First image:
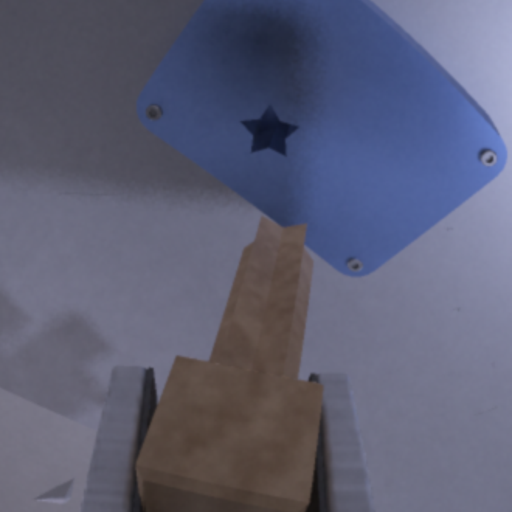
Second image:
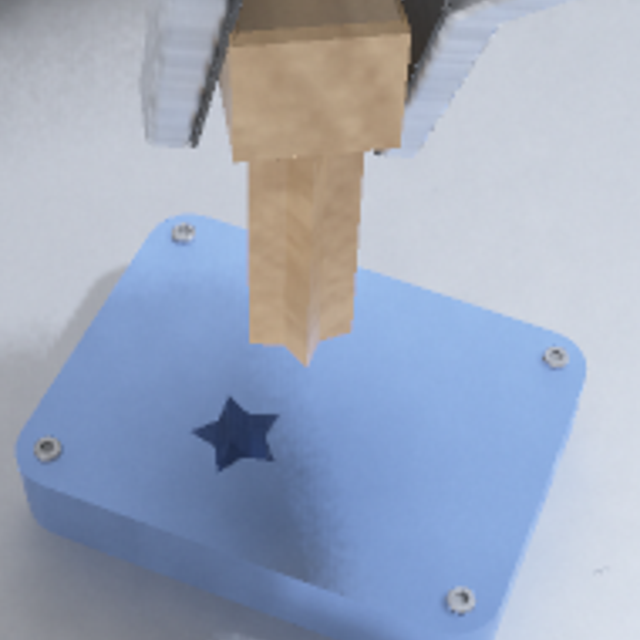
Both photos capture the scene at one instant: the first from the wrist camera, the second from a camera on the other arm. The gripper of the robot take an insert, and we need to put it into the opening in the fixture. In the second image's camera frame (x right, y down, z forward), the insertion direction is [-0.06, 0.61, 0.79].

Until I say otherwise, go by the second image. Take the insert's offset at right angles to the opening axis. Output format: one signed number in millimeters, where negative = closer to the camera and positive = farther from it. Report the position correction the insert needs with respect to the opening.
5.6
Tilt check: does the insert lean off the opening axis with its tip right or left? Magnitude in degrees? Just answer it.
1° left
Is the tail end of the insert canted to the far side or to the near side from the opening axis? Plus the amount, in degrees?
2° to the far side
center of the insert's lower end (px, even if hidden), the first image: (280, 243)
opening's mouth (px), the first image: (269, 132)
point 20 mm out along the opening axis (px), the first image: (254, 171)
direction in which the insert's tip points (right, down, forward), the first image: [0.24, -0.68, 0.69]
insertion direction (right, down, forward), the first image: [0.26, -0.70, 0.67]
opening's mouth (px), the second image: (238, 434)
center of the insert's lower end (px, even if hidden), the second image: (298, 327)
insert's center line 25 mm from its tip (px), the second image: (301, 196)
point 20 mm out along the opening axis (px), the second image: (234, 357)
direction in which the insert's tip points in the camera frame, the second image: [-0.08, 0.64, 0.77]
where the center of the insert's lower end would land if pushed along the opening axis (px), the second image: (297, 464)
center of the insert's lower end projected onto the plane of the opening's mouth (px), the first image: (299, 162)
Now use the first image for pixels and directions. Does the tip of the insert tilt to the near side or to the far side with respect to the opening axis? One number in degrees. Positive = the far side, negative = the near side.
2
